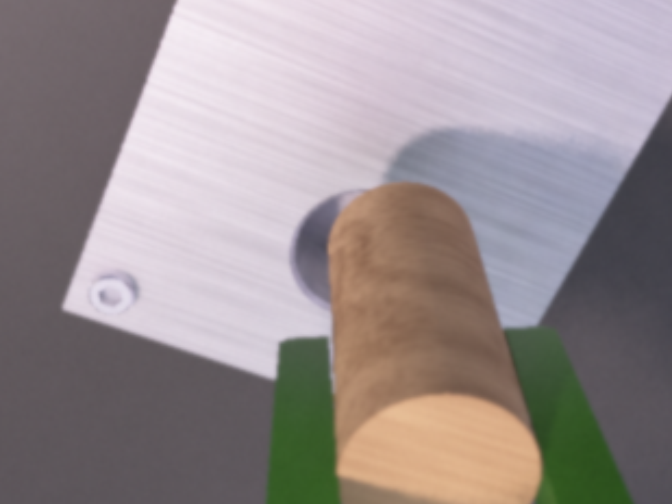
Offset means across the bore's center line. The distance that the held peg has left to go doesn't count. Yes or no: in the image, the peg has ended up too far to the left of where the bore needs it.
No
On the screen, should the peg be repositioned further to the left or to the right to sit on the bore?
It should be repositioned further to the left.
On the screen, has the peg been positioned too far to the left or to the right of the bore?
It has been positioned too far to the right.
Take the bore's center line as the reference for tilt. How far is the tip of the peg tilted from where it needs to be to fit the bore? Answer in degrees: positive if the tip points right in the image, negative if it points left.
+2°
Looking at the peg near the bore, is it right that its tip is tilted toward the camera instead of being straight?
Yes
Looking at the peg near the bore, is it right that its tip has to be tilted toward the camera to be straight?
No
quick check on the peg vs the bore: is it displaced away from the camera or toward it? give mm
toward the camera, 9.5 mm
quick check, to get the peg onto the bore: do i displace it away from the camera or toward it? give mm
away from the camera, 9.5 mm
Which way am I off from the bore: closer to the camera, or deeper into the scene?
Closer to the camera.
